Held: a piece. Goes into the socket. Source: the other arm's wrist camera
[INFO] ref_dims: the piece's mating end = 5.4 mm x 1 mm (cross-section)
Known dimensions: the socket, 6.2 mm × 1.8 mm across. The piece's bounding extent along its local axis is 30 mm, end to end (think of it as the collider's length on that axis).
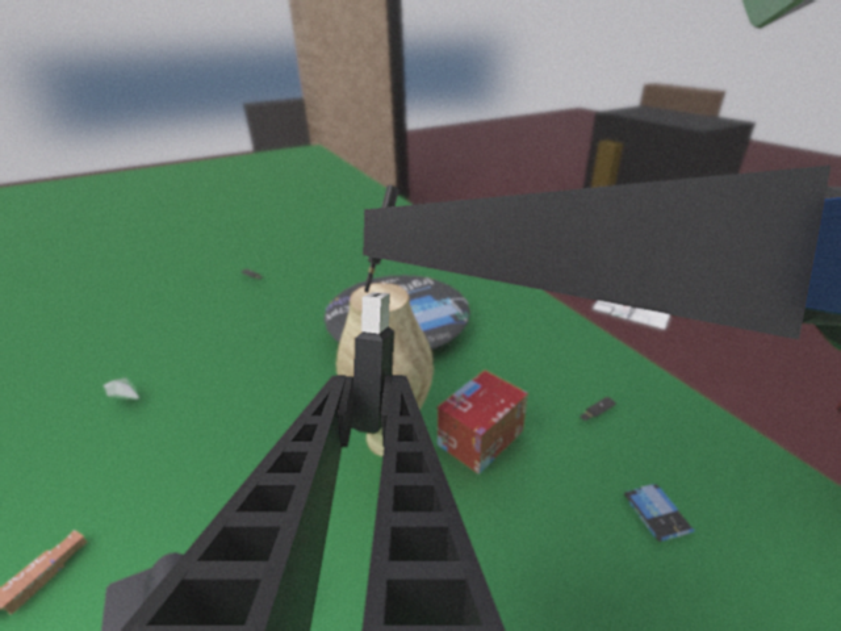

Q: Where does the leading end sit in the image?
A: [366, 292]

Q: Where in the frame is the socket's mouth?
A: [377, 295]

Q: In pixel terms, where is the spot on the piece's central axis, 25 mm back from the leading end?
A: [388, 205]

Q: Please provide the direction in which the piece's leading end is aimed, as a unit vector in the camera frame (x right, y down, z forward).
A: [-0.25, 0.97, 0.01]

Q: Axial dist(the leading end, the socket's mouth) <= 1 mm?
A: yes

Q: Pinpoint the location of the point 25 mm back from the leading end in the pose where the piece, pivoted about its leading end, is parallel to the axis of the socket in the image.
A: [369, 199]

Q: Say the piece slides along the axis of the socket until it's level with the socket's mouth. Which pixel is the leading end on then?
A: [365, 294]

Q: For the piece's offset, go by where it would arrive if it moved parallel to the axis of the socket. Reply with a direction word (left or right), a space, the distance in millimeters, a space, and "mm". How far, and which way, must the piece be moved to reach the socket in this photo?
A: right 3.1 mm

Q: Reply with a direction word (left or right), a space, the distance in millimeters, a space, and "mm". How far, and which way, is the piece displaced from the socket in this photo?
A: left 3.1 mm

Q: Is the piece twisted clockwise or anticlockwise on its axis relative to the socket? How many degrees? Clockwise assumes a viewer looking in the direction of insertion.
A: Hard to tell from this view: somewhere between 9 deg clockwise and 23 deg anticlockwise. A closer look or another angle would help.

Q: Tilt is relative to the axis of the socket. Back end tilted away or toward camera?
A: away

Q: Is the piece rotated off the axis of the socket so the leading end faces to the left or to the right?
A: left

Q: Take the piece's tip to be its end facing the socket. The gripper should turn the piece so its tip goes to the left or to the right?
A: So the tip goes to the right.

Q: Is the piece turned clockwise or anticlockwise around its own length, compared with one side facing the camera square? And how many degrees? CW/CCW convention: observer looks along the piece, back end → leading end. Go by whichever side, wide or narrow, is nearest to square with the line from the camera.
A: Unclear from this view: somewhere between 25 deg clockwise and 7 deg anticlockwise. A closer look or another angle would help.

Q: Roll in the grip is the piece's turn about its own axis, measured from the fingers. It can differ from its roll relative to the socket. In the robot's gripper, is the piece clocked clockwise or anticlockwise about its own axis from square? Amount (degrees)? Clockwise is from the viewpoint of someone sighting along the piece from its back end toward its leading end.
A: Unclear from this view: somewhere between 21 deg clockwise and 11 deg anticlockwise. A closer look or another angle would help.

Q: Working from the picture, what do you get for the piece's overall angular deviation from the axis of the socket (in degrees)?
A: 16 deg
